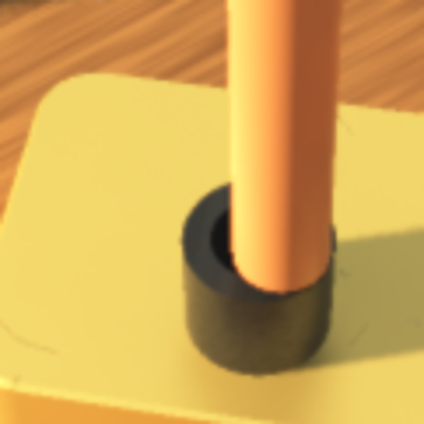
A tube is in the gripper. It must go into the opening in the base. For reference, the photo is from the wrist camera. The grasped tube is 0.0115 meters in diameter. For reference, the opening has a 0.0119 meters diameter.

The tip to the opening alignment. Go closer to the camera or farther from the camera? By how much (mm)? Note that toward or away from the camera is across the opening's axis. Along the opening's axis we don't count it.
3.5 mm farther

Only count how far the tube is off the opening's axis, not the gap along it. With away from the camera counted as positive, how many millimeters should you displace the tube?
3.5 mm

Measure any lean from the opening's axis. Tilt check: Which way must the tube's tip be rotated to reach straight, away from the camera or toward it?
The tip must be rotated 2° toward the camera.

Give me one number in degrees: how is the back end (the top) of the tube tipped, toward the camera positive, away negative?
+2°

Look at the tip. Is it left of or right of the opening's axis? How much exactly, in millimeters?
2.8 mm right

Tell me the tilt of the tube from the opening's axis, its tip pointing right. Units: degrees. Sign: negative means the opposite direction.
+1
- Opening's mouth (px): [258, 238]
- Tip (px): [282, 251]
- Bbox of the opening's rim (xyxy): [210, 200, 308, 278]
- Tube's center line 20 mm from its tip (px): [283, 149]
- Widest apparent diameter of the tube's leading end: 97 px
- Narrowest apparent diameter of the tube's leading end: 79 px
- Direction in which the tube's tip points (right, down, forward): [0.04, 0.58, 0.81]
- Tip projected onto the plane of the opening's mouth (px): [281, 262]
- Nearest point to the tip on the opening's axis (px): [259, 227]
